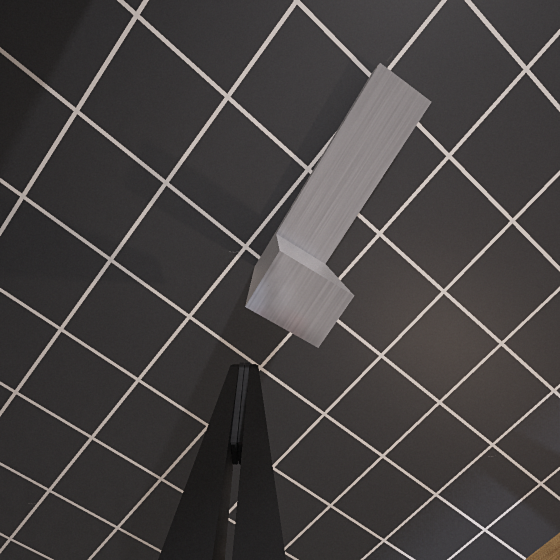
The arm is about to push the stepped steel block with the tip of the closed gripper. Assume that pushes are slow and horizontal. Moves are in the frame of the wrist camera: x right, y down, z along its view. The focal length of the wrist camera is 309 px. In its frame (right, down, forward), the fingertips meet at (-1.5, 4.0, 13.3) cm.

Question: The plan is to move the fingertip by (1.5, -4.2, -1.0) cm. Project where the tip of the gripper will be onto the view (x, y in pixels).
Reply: (279, 274)

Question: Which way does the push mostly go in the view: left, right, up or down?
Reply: up

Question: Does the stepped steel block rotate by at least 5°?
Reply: Yes

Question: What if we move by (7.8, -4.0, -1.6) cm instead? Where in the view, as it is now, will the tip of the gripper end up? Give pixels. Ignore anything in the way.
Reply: (446, 279)

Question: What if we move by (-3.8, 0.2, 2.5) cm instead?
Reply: (175, 361)
